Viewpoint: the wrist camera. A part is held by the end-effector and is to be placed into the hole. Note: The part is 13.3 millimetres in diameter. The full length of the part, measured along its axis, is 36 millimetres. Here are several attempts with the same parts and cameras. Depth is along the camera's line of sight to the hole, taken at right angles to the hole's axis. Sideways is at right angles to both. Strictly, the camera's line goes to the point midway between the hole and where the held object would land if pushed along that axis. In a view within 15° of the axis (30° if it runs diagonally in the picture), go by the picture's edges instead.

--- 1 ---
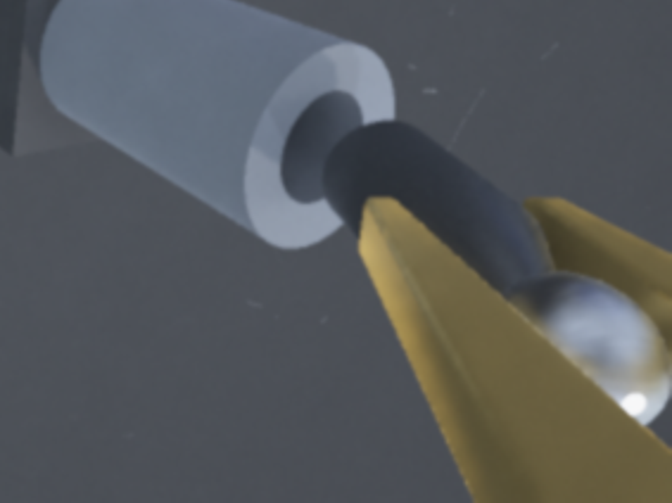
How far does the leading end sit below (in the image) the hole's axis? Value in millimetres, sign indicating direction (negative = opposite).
0
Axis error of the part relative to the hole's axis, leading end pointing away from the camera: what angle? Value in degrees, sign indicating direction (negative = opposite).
+24
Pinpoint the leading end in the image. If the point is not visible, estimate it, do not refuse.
(378, 173)

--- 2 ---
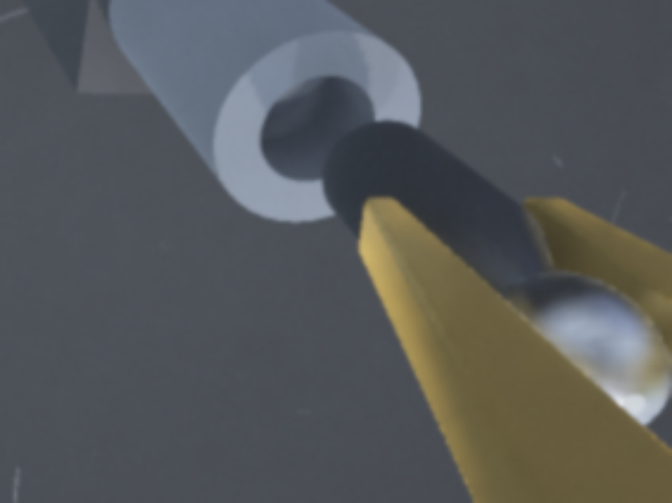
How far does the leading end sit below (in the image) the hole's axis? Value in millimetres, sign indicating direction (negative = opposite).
-1
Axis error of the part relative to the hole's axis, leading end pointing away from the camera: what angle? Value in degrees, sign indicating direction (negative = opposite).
+8
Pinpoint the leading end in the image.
(378, 173)

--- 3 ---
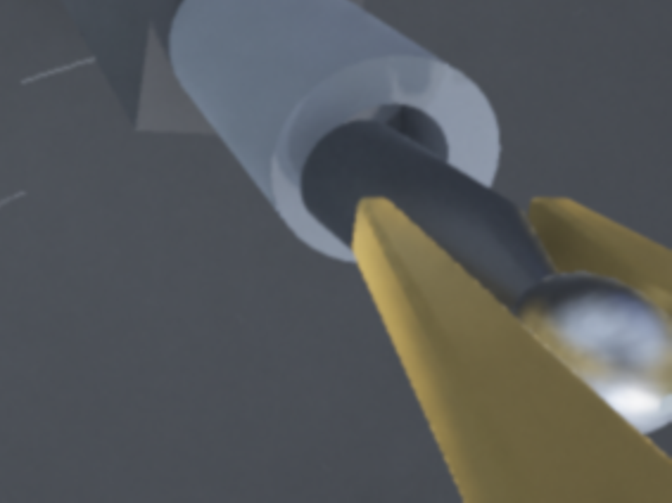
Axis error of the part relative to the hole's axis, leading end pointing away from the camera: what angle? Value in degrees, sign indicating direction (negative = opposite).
-7
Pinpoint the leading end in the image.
(350, 172)

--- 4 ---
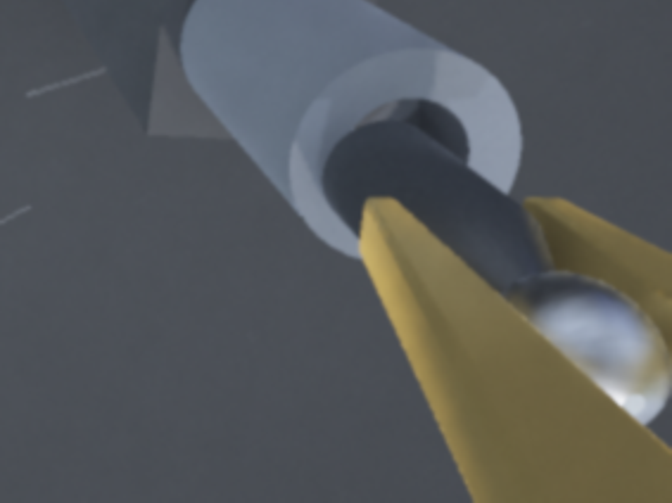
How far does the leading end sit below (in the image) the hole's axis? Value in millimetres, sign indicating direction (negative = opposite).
+3
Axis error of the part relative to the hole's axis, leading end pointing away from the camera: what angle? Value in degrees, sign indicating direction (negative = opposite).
0
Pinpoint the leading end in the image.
(378, 173)

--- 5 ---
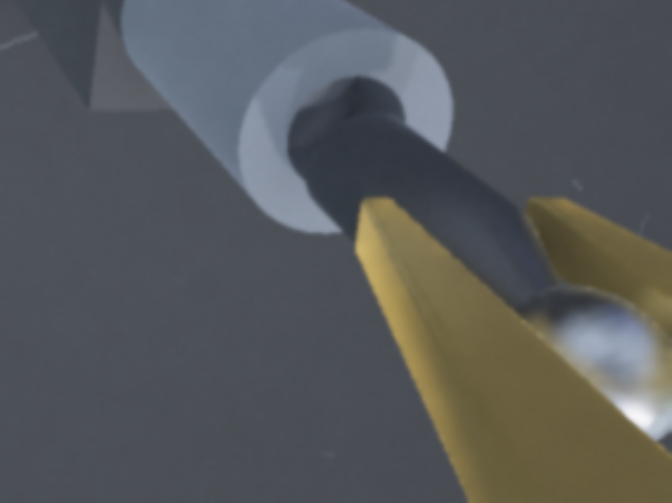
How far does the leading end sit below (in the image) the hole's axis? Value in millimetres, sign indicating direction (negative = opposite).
+2
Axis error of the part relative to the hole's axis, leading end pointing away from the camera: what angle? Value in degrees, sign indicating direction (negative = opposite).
-4
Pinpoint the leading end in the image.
(357, 162)

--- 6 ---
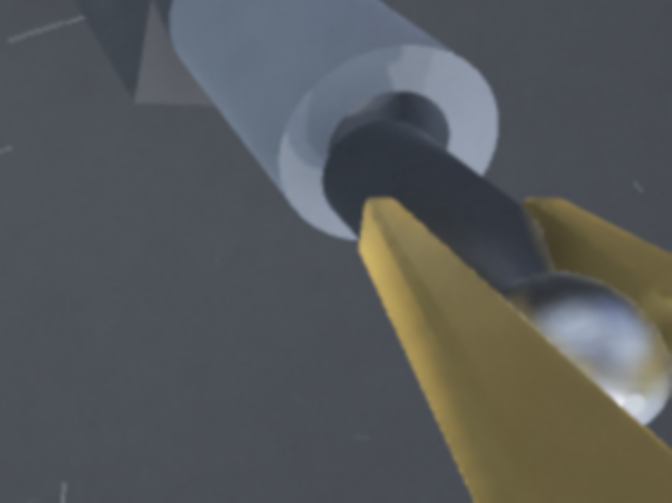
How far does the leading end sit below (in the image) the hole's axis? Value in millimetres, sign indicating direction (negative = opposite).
+3
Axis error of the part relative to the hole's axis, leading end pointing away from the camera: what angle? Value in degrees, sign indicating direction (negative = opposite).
+5
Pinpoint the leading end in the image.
(378, 173)

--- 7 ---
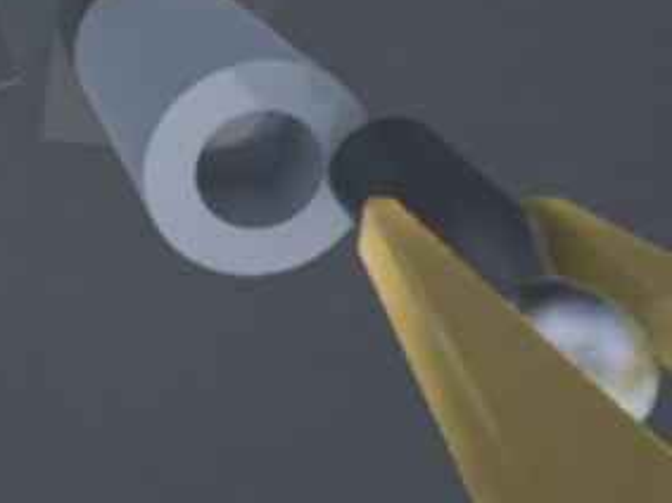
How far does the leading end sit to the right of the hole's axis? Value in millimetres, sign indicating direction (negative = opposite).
+10
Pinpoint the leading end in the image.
(386, 169)

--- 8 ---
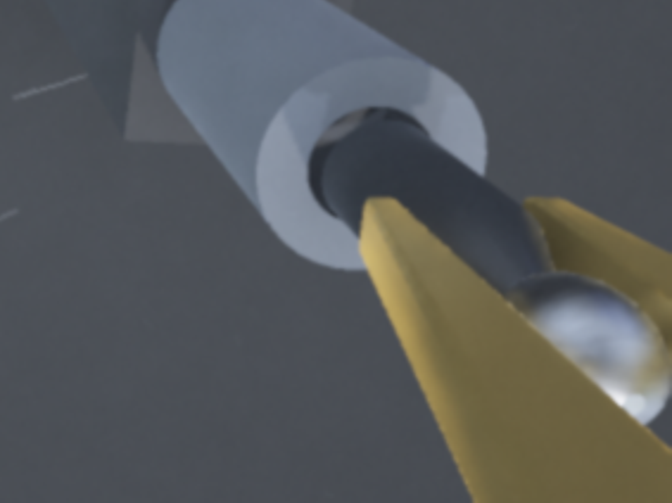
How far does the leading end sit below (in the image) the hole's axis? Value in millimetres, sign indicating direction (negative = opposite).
0
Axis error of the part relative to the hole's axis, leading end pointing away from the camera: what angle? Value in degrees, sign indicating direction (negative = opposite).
0
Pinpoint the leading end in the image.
(378, 173)
